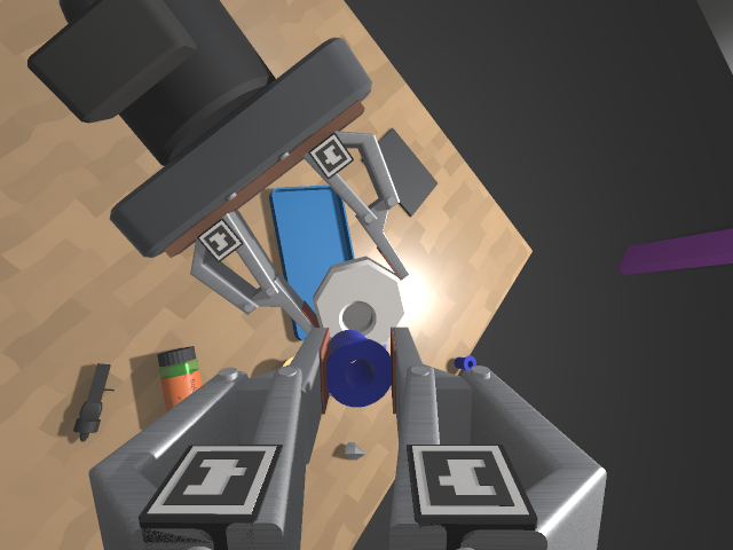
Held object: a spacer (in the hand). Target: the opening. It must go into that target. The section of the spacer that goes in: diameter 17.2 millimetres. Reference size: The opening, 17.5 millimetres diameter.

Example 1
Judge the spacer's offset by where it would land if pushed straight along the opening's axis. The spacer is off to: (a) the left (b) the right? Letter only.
a

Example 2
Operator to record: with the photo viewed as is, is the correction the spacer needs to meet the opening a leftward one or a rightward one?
Rightward

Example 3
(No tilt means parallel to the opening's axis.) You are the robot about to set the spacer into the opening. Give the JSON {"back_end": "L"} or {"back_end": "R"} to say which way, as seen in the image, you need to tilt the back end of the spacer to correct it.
{"back_end": "L"}

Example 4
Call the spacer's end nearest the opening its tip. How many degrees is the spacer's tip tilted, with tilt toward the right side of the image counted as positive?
-8°

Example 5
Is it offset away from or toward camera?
Toward
